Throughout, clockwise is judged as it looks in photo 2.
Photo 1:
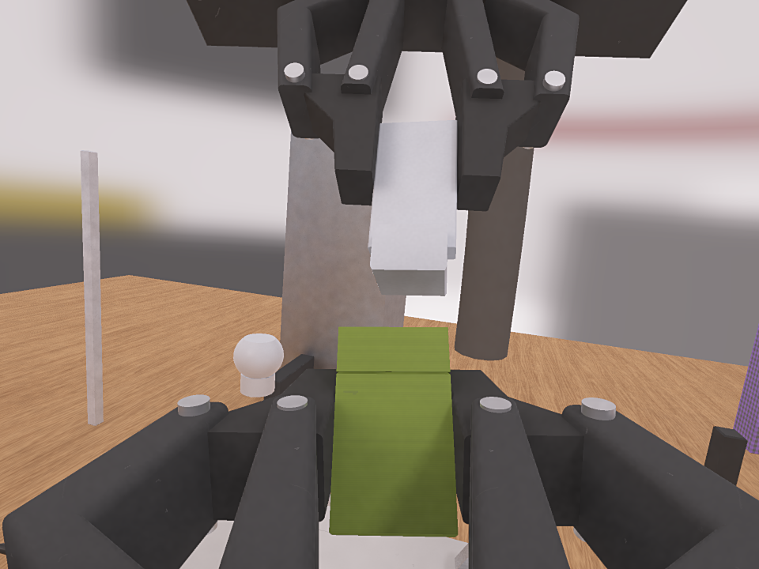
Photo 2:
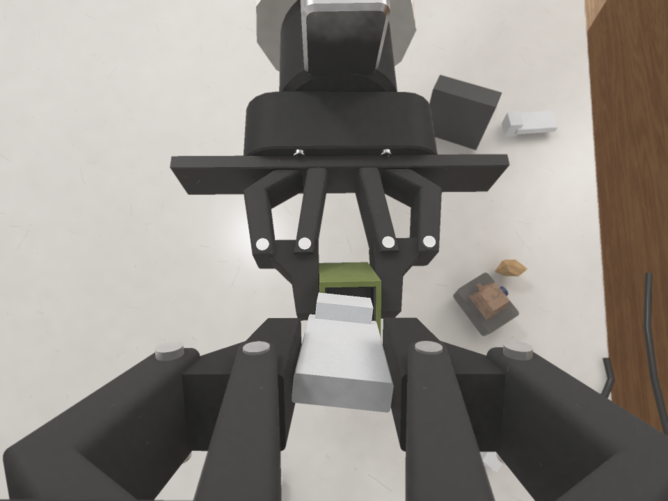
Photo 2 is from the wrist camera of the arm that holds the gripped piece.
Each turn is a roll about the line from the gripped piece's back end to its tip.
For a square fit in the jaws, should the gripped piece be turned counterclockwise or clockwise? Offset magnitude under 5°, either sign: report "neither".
Counterclockwise
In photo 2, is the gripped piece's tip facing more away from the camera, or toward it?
Away
